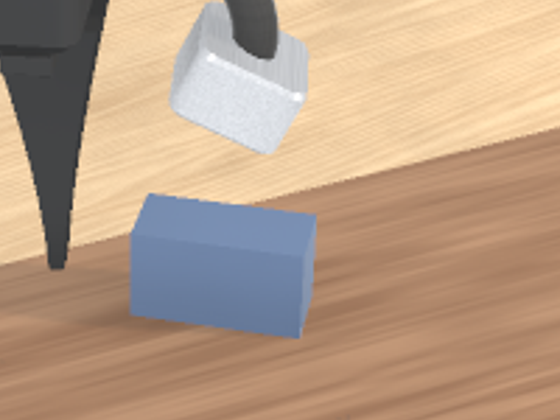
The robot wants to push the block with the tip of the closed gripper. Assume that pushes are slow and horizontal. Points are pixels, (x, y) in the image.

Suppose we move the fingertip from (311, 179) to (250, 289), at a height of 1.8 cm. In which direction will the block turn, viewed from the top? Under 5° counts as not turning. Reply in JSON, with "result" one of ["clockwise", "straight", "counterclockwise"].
{"result": "clockwise"}
